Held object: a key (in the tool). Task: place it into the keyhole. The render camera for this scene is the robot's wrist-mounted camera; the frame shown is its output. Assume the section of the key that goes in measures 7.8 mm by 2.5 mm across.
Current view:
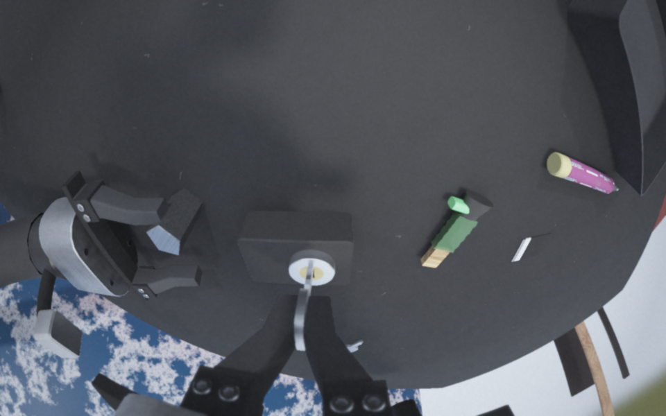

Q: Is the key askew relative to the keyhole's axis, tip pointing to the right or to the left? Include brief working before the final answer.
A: Tip at (311, 264)
30 mm back along its center line: (304, 312)
If it were straight, that would be at (307, 315)
The difference has a component of 3.0 px to the left
At about 2.24 px/mm, that's 3.0 / 2.24 = 1.3 mm
Its tail end leans asin(1.3 / 30) = 2° that way, so its tip points to the right
Answer: right

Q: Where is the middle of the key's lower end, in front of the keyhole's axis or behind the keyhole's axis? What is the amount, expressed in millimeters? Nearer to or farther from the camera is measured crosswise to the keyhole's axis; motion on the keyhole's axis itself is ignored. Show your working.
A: Tip at (311, 264), keyhole at (311, 273)
Gap along the axis ≈ 0.3 mm
Pushed straight in, it lands at (311, 263)
Its miss has a component of 9.5 px toward the viewer
Scale that way ≈ 1.08 px/mm
Offset = 9.5 / 1.08 = 8.8 mm
Answer: in front, 8.8 mm

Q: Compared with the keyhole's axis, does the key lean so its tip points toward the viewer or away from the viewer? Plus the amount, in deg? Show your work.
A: Tip at (311, 264)
30 mm back along its center line: (304, 312)
If it were straight, that would be at (307, 315)
The difference has a component of 2.7 px toward the viewer
At about 0.94 px/mm, that's 2.7 / 0.94 = 2.9 mm
Its tail end leans asin(2.9 / 30) = 6° that way, so its tip points away from the viewer
Answer: away, 6°

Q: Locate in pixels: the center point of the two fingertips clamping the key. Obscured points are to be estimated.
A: (304, 306)

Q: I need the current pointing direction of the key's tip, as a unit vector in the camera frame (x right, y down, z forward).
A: [0.04, -0.55, 0.83]

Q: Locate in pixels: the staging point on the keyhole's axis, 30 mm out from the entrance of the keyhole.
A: (307, 322)

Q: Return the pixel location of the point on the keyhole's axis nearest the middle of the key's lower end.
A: (311, 273)
